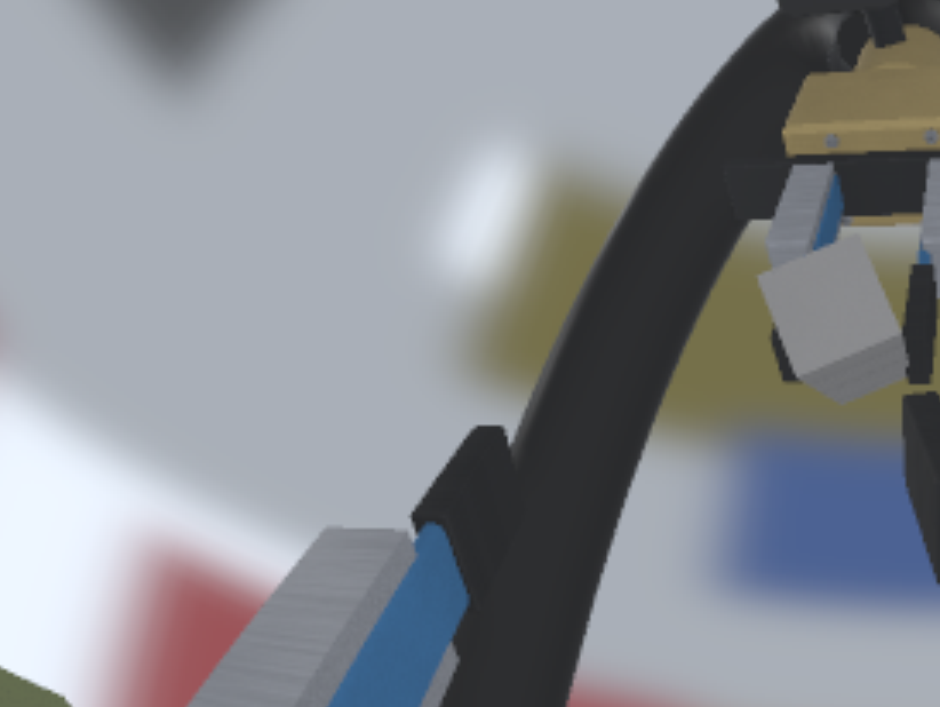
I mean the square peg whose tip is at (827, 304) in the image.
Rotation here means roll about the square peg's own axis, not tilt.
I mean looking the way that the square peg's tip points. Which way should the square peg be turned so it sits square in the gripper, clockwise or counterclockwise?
counterclockwise

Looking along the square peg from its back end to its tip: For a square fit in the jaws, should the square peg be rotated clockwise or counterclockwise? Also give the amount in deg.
24° counterclockwise

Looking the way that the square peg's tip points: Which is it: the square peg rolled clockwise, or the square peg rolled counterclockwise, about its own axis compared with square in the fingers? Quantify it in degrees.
24° clockwise

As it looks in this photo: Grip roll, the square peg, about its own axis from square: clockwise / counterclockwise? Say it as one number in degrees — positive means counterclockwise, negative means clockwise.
24
